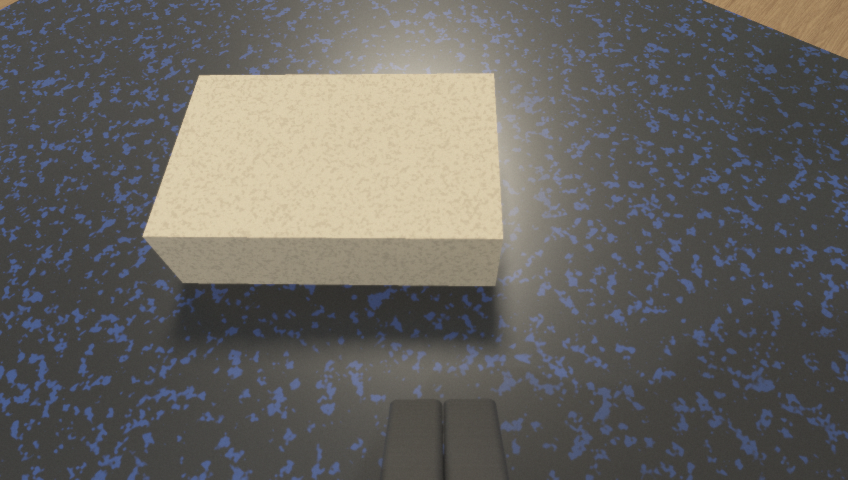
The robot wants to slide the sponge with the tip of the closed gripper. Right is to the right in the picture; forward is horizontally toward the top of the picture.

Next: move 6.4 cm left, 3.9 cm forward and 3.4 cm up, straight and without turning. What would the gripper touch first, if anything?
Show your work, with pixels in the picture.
Path of the gripper's tip: [443, 422] to [159, 210]
Height above the table: 0.7 cm to 4.1 cm
Nothing is in the way.
Answer: Nothing

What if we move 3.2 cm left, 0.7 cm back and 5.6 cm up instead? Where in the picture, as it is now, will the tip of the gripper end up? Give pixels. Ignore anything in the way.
[225, 380]
